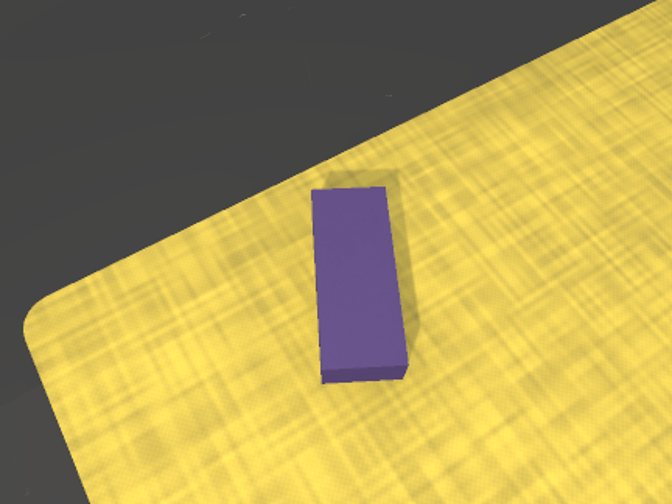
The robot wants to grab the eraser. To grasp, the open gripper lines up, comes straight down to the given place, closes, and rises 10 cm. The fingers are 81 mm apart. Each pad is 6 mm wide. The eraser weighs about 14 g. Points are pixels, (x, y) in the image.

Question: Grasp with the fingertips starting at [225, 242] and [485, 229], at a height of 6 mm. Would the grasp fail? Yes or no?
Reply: No
